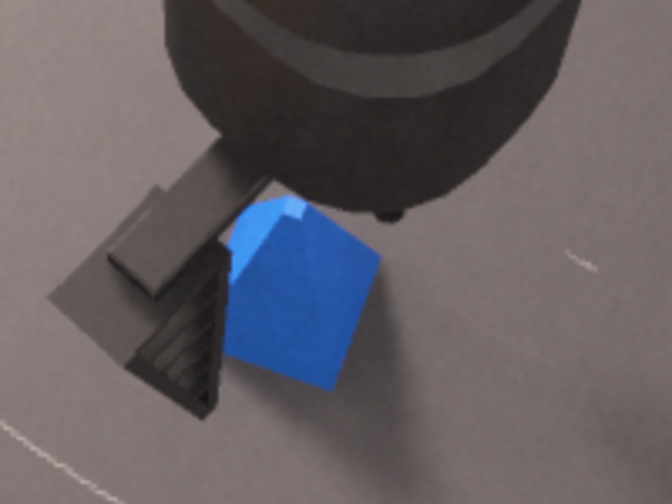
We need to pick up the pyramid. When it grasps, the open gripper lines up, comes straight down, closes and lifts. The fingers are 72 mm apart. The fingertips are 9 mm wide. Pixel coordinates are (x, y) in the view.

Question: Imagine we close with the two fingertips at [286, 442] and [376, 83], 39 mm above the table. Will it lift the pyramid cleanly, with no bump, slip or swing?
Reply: Yes
